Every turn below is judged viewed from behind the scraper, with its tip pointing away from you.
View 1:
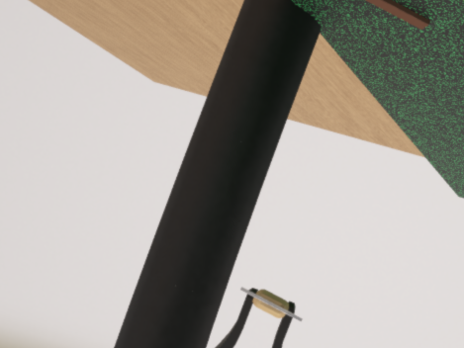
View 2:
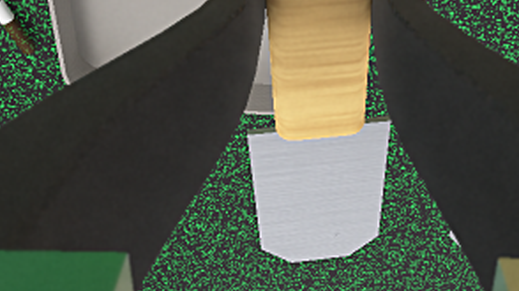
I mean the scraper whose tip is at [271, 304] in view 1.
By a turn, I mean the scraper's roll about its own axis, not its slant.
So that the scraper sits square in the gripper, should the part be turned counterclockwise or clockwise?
clockwise
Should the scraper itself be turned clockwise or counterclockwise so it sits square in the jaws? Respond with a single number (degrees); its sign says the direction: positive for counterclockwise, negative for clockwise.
-8
